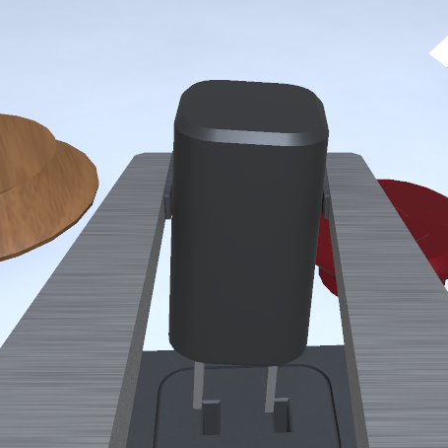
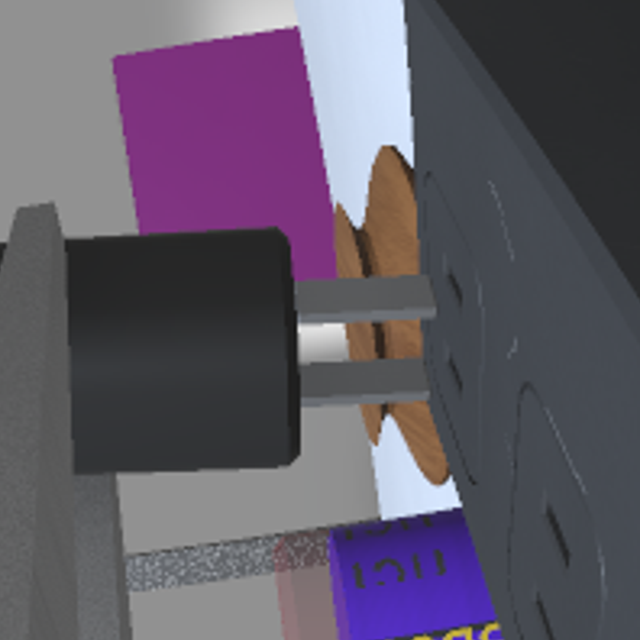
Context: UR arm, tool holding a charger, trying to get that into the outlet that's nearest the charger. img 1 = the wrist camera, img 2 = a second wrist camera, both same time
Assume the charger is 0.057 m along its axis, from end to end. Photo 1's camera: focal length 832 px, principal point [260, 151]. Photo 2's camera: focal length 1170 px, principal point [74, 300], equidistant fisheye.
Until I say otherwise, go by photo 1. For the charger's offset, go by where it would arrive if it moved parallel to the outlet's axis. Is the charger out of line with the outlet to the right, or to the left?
left

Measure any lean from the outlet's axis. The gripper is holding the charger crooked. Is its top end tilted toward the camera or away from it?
away

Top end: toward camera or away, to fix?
toward

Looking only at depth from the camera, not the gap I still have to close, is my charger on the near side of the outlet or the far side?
It's on the far side.

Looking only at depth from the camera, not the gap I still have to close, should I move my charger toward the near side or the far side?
Toward the near side.

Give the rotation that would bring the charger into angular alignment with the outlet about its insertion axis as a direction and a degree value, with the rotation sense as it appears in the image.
anticlockwise 2.6 deg

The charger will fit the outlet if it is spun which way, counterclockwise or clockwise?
counterclockwise

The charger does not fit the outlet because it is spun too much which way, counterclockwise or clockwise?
clockwise

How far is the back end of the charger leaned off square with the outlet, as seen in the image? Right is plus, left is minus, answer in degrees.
3.9°

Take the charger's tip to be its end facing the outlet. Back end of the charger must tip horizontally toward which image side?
Left

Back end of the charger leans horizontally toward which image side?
Right
